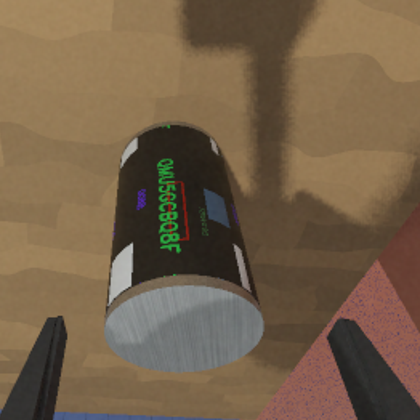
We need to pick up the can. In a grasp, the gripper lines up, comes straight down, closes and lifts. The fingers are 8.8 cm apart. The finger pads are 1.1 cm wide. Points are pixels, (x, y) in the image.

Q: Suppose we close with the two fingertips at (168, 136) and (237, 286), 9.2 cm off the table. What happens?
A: A finger hits the can on the way in.
